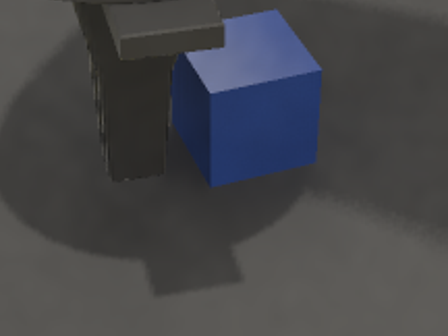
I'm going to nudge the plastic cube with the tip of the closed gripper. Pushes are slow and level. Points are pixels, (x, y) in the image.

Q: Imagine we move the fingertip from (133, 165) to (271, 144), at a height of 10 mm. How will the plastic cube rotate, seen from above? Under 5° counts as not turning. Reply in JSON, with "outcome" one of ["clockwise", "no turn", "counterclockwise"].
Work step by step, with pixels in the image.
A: In the image, it goes mostly right.
The center of mass is at (243, 97). Projected to the push's height, it's at (243, 112).
The push's line passes below the center of mass.
Pushing right, below the center of mass, turns it counterclockwise.
Answer: {"outcome": "counterclockwise"}
